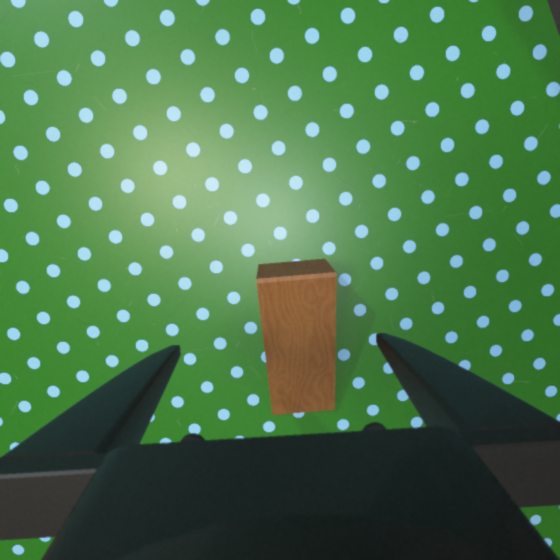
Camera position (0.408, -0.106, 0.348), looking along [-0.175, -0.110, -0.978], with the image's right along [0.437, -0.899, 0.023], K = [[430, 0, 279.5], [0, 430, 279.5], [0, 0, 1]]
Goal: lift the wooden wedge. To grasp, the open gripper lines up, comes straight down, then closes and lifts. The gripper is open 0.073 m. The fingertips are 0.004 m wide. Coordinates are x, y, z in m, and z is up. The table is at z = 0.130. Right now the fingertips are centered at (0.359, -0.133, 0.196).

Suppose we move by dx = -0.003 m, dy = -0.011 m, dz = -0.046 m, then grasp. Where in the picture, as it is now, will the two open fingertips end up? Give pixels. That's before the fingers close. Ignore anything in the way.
(218, 329) and (370, 320)

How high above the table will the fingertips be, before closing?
0.020 m

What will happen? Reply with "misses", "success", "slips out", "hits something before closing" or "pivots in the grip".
success

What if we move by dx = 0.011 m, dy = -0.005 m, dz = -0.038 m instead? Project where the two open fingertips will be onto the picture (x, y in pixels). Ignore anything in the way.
(216, 303) and (376, 294)

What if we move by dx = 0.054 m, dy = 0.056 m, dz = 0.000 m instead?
(89, 143) and (306, 132)

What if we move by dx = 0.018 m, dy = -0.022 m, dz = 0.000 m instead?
(255, 333) and (451, 322)

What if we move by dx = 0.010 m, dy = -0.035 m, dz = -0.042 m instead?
(275, 329) and (430, 321)

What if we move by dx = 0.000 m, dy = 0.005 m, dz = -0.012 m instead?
(174, 333) and (357, 322)

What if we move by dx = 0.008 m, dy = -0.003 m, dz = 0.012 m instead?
(191, 346) and (404, 334)
